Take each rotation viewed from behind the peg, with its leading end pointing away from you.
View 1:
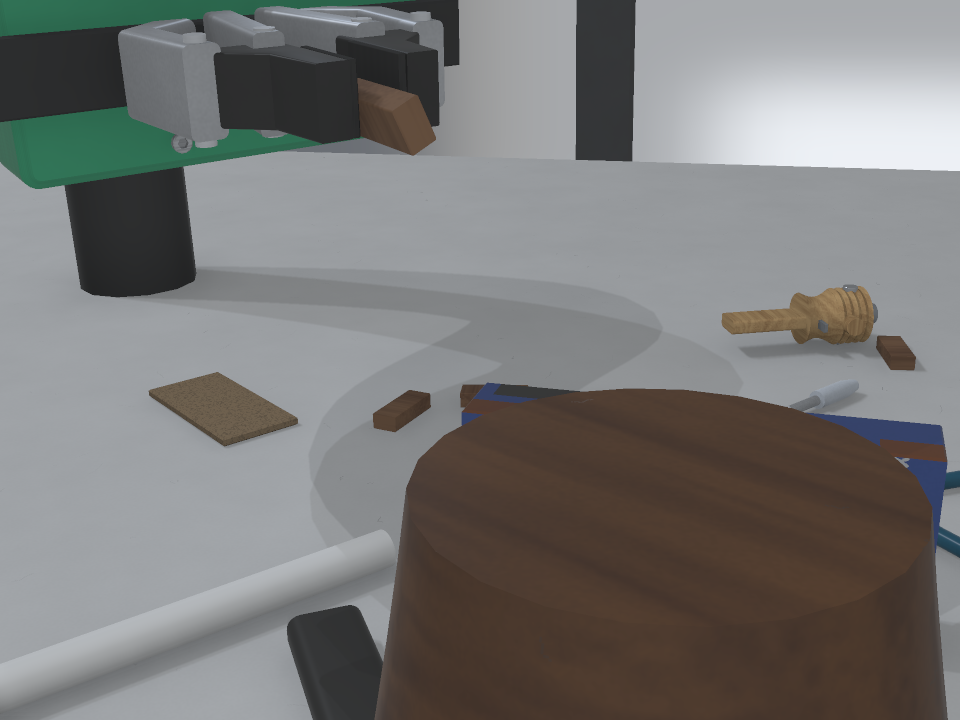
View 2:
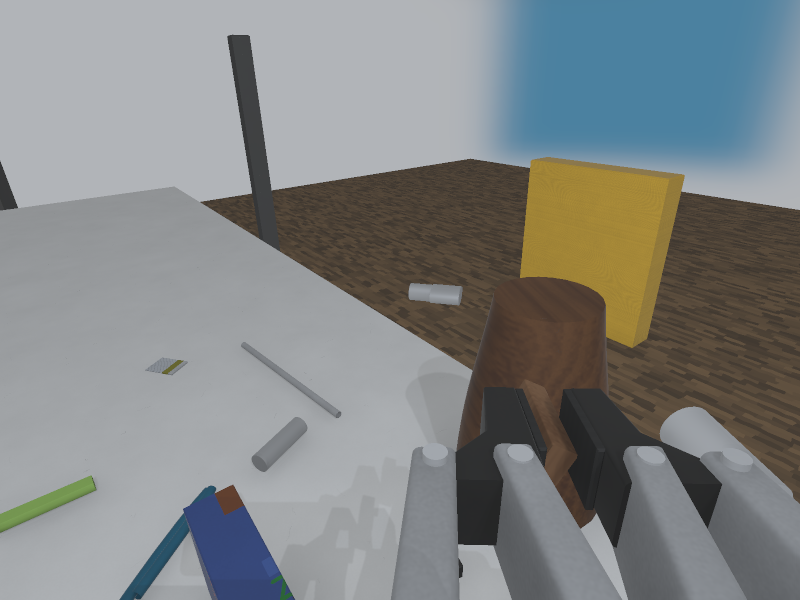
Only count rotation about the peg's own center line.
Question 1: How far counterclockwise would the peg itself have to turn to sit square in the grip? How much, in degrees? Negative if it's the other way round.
+24.3
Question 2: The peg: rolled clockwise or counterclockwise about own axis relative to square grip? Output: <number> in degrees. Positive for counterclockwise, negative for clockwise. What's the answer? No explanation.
-24.3
